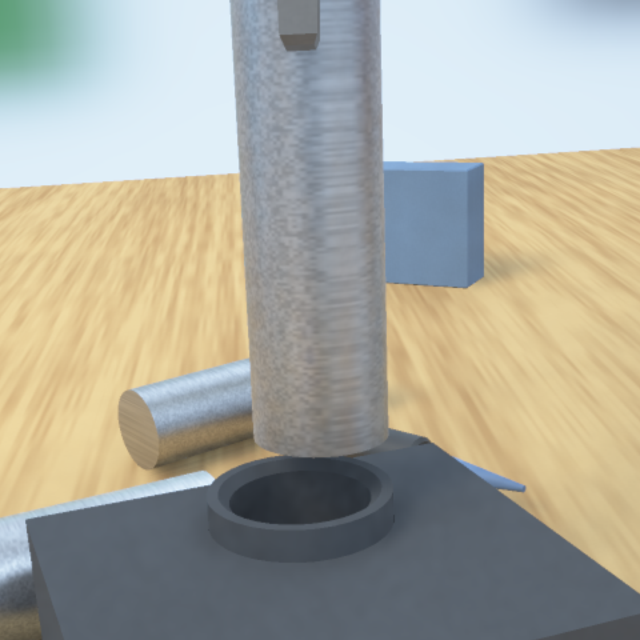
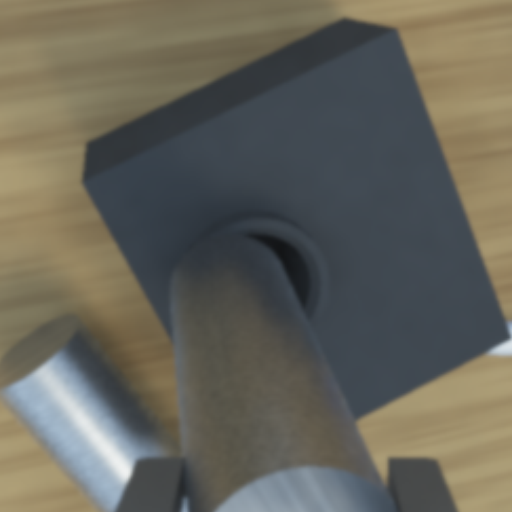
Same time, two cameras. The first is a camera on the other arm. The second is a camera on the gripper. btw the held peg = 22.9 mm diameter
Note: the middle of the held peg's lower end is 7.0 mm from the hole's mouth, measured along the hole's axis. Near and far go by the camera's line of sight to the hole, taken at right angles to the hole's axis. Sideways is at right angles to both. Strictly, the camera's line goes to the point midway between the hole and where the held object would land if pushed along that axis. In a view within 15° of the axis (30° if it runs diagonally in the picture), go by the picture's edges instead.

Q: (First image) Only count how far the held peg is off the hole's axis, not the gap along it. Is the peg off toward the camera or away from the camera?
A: away from the camera

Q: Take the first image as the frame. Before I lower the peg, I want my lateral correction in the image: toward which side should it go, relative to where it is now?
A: The left.

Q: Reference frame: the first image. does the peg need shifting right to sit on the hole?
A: no

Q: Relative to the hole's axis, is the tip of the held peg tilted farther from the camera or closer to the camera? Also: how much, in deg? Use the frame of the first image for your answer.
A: closer, 2.4°

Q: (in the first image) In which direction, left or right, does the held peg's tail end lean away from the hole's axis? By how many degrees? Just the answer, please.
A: right, 0.6°

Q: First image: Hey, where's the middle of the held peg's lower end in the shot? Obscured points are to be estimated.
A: (321, 434)

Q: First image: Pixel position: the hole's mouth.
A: (299, 488)

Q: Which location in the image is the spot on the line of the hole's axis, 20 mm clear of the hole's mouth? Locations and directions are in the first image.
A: (293, 375)

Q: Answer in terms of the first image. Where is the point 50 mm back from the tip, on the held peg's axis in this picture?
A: (309, 134)

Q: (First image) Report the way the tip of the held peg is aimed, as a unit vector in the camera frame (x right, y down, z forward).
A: [0.05, 0.96, 0.29]

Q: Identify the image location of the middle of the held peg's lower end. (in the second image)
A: (228, 290)

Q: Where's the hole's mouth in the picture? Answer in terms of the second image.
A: (256, 291)

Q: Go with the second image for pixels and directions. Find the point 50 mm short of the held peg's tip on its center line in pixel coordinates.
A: (265, 427)

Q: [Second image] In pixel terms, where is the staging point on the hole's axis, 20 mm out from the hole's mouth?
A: (275, 332)

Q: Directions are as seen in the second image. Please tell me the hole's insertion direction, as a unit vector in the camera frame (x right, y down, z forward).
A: [-0.21, -0.29, 0.93]

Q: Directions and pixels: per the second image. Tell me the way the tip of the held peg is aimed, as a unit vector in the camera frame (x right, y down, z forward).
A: [-0.17, -0.29, 0.94]

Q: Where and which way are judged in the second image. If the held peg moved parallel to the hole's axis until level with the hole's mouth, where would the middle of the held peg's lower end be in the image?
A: (223, 277)

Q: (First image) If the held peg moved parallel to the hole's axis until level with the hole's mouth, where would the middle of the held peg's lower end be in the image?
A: (322, 472)
